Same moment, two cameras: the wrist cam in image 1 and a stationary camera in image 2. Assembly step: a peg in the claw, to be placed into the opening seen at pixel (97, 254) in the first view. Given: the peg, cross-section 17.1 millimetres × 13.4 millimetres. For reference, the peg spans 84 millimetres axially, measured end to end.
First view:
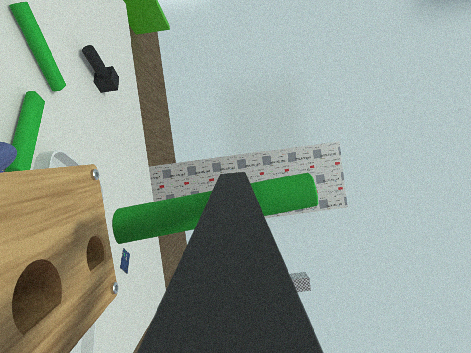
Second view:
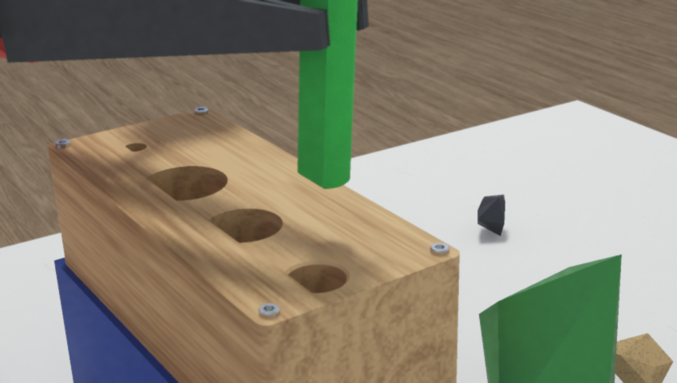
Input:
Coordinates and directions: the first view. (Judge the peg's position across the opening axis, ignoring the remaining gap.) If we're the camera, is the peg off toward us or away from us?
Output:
toward us
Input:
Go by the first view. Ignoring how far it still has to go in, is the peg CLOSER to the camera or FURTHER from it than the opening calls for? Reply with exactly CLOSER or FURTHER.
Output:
CLOSER
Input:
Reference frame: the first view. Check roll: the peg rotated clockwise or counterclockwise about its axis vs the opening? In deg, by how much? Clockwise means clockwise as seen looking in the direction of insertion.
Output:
1° counterclockwise
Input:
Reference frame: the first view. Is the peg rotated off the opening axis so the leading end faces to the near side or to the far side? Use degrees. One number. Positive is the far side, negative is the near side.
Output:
-1
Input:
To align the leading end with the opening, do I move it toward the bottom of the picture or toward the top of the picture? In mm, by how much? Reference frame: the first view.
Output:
10 mm down
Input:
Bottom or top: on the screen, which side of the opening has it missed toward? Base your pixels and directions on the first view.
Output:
top
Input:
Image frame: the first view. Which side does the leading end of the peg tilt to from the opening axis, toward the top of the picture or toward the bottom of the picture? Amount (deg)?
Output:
3° down
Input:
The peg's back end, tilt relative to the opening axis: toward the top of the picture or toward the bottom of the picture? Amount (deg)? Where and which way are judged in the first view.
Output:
3° up
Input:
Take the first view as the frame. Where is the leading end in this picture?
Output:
(120, 228)
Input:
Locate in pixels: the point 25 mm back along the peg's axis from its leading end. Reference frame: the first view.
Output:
(177, 217)
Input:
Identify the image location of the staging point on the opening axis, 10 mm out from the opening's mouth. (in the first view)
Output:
(117, 252)
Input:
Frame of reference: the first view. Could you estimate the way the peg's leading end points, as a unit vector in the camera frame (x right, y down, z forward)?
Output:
[-0.98, 0.19, 0.00]
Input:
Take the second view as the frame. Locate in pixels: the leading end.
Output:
(322, 179)
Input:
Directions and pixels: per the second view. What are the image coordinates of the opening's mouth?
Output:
(316, 276)
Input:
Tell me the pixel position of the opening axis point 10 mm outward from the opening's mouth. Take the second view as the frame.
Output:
(314, 246)
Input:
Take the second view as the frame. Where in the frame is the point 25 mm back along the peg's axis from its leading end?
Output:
(325, 102)
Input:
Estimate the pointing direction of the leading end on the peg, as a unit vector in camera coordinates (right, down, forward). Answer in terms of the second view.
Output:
[-0.03, 0.92, 0.40]
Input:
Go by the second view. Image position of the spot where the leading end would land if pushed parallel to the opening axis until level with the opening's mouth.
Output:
(325, 240)
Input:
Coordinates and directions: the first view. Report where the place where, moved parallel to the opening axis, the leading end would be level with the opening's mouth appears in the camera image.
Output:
(71, 234)
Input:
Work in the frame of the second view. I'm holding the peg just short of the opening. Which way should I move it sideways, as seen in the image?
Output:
Left.
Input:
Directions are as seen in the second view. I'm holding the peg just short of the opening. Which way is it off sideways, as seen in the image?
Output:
Right.
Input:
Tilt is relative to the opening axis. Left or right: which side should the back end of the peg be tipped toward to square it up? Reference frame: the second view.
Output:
Left
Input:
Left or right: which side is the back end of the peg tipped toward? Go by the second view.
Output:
Right
